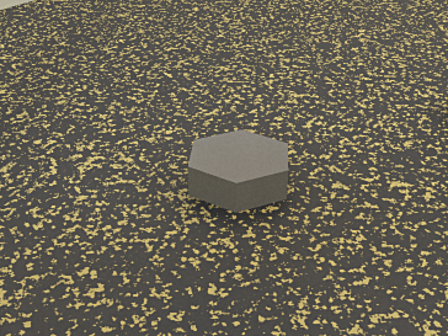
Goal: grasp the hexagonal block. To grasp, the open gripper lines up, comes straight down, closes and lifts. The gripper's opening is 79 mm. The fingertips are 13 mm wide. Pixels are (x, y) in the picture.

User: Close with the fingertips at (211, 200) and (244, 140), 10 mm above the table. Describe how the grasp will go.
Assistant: It's held firmly, and lifts cleanly.
